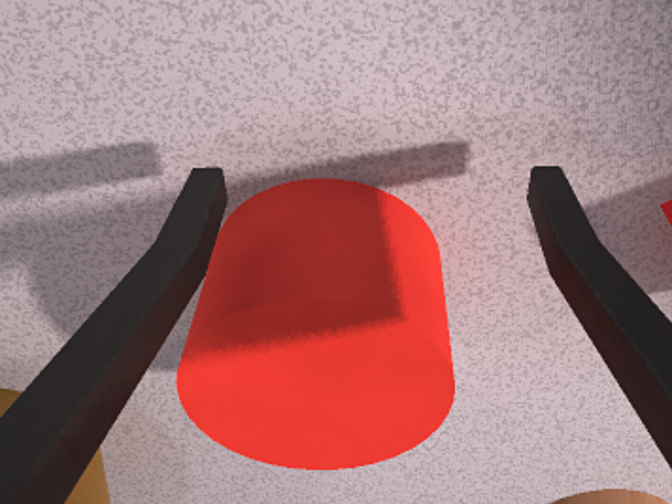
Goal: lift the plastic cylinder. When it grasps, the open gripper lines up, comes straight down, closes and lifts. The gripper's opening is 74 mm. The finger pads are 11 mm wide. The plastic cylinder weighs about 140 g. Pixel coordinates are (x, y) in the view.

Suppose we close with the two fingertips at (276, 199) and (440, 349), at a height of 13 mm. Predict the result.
It's held firmly, and lifts cleanly.
